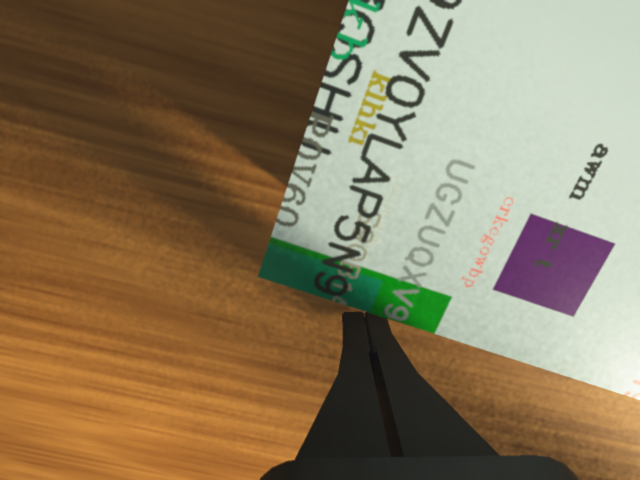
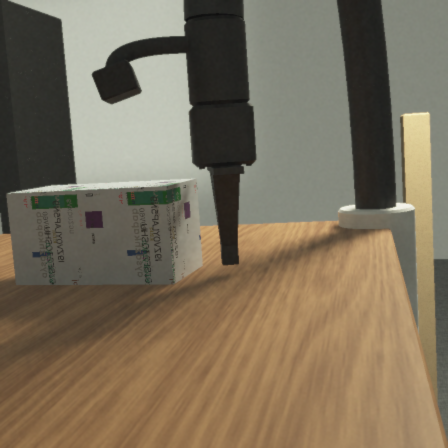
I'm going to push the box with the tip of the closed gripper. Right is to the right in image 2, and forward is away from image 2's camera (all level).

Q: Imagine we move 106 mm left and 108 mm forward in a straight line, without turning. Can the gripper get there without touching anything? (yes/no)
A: no
